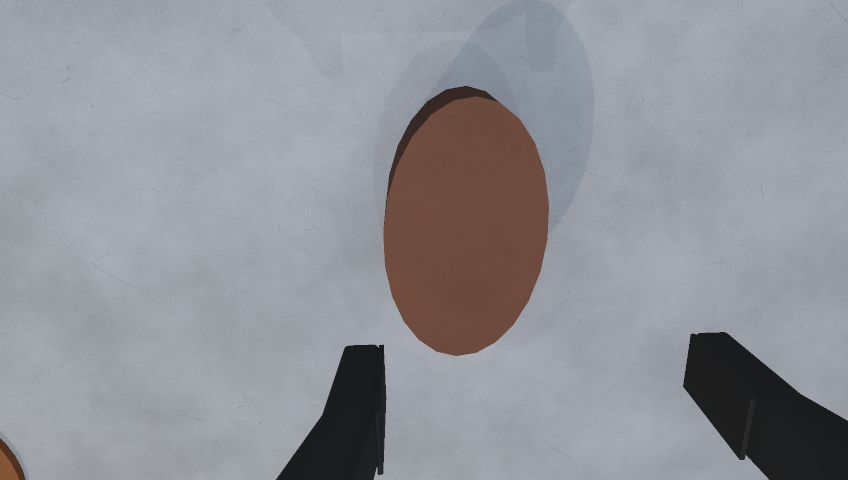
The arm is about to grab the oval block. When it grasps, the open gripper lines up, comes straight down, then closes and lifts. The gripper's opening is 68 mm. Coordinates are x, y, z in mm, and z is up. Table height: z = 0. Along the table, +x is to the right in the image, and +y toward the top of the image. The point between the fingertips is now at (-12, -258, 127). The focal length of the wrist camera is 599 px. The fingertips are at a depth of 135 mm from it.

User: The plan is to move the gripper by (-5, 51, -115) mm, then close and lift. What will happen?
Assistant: A finger catches its edge, and pushes it aside.

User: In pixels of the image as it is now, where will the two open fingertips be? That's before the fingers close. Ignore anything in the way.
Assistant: (375, 86) and (555, 82)
